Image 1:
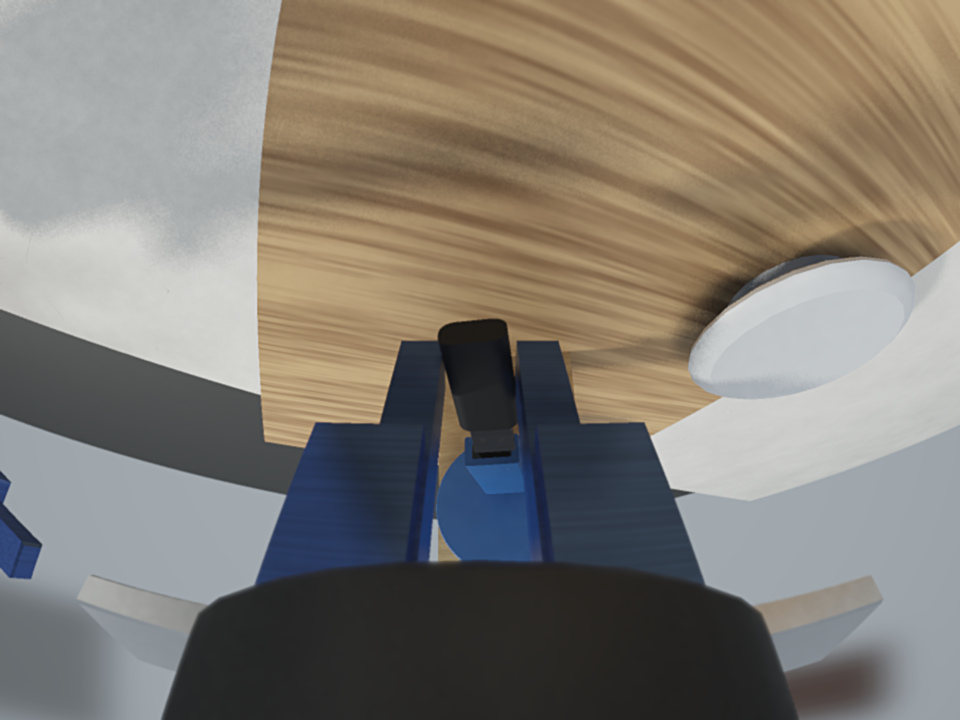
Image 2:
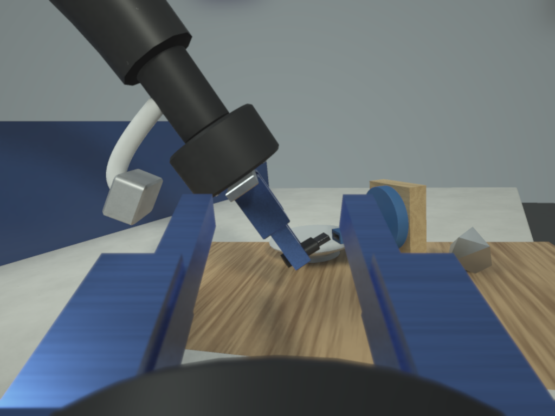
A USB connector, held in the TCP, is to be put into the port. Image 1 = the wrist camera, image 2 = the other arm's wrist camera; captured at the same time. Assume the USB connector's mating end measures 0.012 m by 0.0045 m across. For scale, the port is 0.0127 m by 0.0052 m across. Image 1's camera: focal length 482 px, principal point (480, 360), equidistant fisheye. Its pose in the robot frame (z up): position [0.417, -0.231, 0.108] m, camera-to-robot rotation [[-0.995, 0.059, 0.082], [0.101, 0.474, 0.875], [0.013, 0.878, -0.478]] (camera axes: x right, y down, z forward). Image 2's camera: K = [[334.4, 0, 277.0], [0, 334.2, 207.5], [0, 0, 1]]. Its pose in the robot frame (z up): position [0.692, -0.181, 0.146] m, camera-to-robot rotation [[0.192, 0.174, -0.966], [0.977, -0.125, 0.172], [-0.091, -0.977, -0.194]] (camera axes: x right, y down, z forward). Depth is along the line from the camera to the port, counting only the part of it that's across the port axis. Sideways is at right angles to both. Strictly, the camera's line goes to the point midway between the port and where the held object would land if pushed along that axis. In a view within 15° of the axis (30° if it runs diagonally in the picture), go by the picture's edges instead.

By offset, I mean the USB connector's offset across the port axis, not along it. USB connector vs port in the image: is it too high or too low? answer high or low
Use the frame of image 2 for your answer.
high

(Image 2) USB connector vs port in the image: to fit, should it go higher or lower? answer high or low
low

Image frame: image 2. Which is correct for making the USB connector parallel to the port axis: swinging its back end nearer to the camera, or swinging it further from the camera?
nearer

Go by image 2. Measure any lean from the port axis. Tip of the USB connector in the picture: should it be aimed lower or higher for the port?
lower

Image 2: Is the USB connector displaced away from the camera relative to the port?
Yes

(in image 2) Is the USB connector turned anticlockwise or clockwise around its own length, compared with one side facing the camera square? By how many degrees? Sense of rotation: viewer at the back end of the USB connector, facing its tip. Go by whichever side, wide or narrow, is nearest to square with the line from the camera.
Hard to tell from this view: probably between 46° clockwise and 12° clockwise. I'd look again from closer, or from another side.

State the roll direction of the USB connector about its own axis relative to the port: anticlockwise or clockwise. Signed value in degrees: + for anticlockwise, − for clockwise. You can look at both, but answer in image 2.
0
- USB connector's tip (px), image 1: (495, 446)
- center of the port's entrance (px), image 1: (491, 449)
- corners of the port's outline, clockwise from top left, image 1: (471, 443), (511, 440), (511, 456), (471, 459)
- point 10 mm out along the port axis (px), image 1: (486, 439)
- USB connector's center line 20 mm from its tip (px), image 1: (485, 399)
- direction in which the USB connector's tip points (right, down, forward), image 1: [0.15, 0.76, 0.63]
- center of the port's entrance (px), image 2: (336, 236)
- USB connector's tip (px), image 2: (327, 235)
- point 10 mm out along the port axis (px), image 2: (325, 238)
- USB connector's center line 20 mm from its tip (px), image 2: (307, 247)
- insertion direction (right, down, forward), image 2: [0.96, -0.14, 0.24]
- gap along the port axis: 7 mm
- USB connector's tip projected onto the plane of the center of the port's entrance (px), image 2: (334, 234)
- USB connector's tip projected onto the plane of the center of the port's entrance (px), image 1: (498, 453)

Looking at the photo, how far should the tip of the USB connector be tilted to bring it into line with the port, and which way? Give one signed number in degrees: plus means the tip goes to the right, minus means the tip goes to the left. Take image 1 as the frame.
9°
